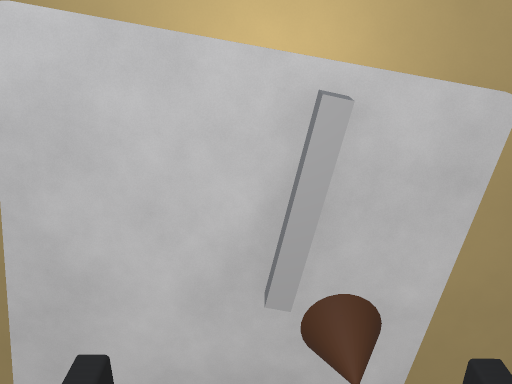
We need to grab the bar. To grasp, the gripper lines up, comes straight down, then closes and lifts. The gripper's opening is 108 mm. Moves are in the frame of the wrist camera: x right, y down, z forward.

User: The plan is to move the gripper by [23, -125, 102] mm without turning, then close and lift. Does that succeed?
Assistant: No

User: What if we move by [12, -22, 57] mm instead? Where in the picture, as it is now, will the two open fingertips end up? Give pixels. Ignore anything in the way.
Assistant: [183, 272] and [424, 274]

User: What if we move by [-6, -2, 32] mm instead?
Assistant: [125, 336] and [404, 339]

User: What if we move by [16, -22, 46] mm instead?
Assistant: [188, 277] and [445, 279]

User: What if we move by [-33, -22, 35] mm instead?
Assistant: [60, 282] and [333, 284]
